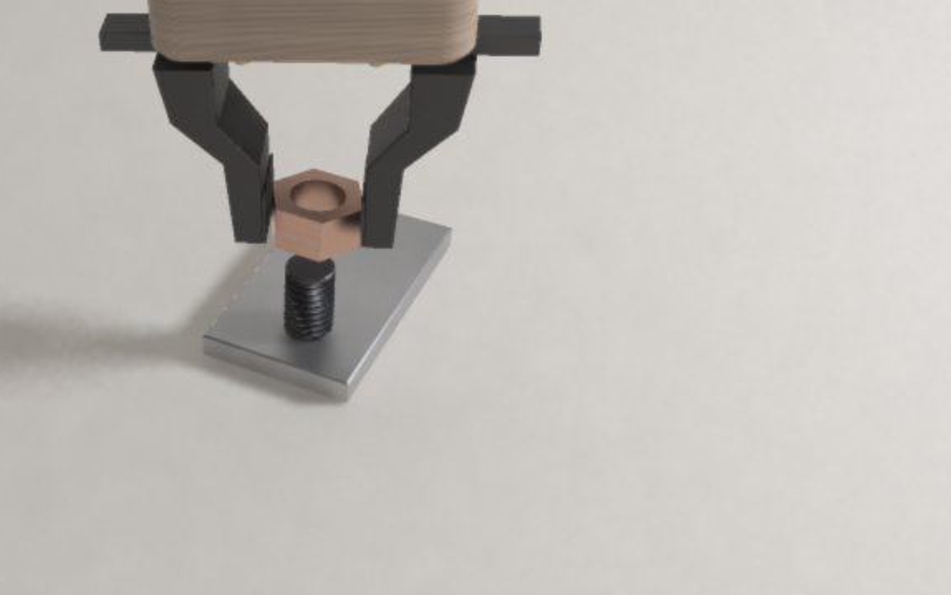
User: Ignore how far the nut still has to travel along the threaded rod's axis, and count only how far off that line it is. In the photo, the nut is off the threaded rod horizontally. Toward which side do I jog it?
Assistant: The left side
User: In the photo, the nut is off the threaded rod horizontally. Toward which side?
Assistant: The right side
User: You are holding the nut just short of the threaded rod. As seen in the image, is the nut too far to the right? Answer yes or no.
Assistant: Yes
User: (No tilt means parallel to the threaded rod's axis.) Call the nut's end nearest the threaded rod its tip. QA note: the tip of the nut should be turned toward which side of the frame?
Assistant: Right
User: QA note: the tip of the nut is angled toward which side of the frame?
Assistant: Left
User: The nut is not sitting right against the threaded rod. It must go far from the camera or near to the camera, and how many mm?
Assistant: Near to the camera, by 2 mm.
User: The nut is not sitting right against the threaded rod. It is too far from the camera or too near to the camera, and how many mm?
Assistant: Too far from the camera, by 2 mm.
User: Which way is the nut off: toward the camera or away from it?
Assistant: Away from the camera, 2 mm.
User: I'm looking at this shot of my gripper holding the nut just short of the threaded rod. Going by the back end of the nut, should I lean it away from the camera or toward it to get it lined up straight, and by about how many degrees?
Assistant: Toward the camera, 2°
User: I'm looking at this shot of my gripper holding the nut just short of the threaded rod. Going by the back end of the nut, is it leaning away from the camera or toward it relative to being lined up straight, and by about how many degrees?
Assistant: Away from the camera, 2°
